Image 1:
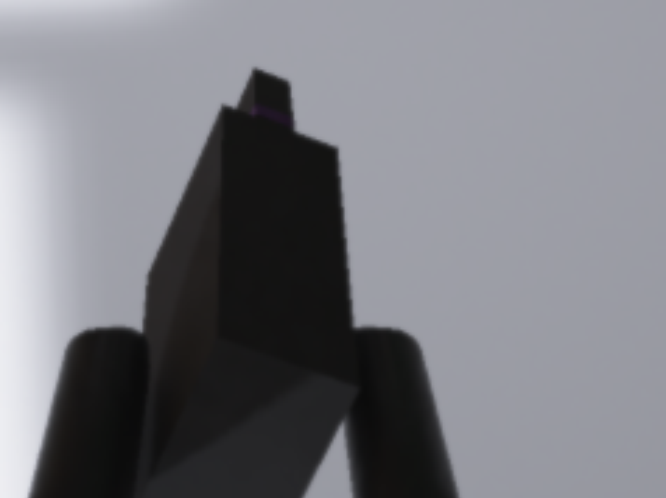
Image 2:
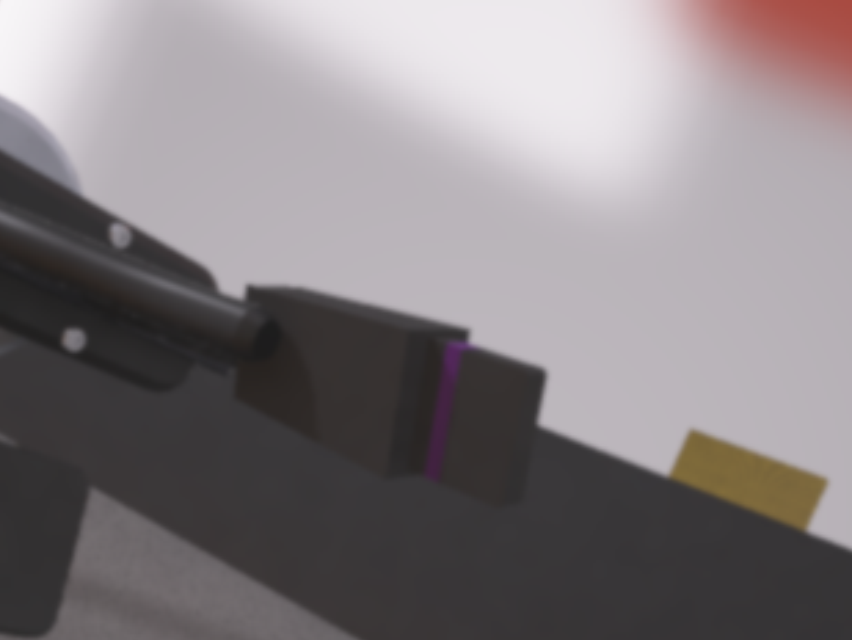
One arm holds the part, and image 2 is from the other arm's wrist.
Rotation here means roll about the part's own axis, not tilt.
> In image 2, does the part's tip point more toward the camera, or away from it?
Toward

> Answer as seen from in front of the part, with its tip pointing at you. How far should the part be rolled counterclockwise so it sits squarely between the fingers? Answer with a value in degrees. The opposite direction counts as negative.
-22

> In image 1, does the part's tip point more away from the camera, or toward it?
Away
